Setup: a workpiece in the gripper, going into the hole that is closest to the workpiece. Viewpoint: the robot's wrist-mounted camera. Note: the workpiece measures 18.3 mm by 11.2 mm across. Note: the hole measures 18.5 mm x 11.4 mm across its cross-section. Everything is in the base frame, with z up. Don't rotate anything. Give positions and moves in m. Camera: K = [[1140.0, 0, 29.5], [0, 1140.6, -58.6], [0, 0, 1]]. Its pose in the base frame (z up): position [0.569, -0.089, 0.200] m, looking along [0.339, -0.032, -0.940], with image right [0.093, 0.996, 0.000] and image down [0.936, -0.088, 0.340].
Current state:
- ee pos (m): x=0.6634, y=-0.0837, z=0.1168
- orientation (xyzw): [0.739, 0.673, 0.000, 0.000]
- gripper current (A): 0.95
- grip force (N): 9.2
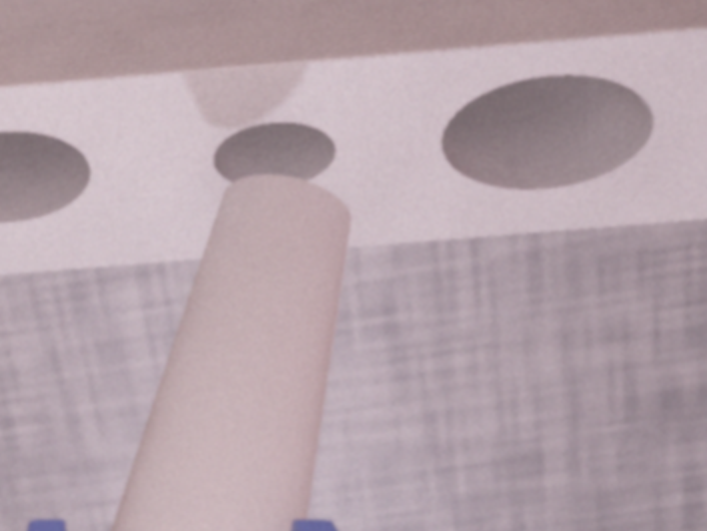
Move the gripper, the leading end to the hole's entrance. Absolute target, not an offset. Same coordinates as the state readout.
x=0.6603, y=-0.0837, z=0.1082
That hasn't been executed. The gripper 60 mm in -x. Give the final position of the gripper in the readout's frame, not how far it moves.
x=0.6034, y=-0.0837, z=0.1168
